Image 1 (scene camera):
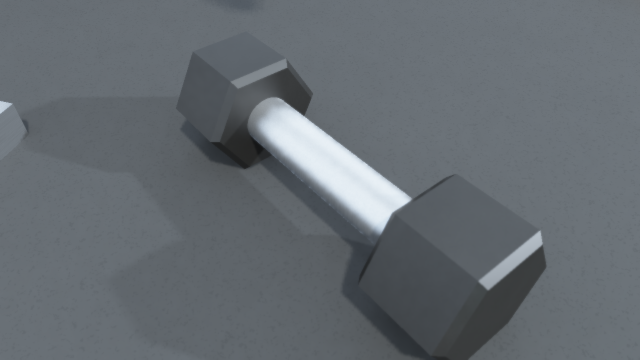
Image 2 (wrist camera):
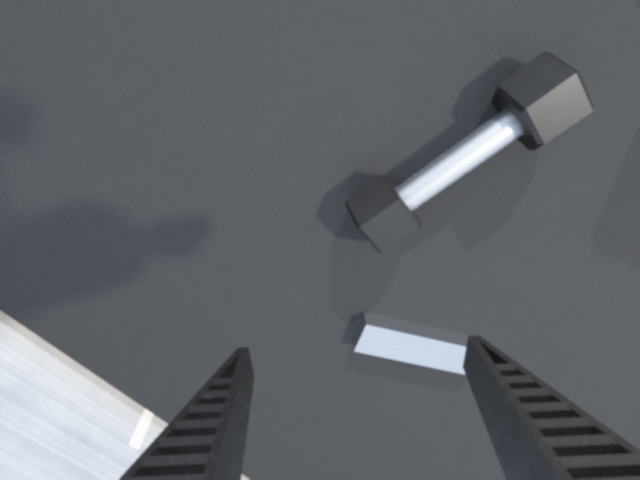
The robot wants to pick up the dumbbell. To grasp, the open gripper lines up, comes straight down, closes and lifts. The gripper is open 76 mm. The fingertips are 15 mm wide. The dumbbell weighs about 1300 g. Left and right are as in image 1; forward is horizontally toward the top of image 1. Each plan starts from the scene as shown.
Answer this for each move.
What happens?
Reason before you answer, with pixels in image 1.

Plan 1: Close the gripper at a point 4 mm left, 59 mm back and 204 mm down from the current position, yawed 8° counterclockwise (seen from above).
Open fingertips: [291, 89] and [313, 180]
Their height above the table: 19 mm
Way in: a finger hits the dumbbell at [330, 151].
Answer: A finger hits the dumbbell on the way in.

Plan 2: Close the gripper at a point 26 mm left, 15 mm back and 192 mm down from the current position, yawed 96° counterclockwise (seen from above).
Open fingertips: [194, 72] and [329, 59]
Their height above the table: 30 mm
Way in: clear.
The fingers overlap it by 24 mm from their tips.
They meet a corner or a slope.
That's too steep for friction to hold.
Answer: It slips out as the fingers close.
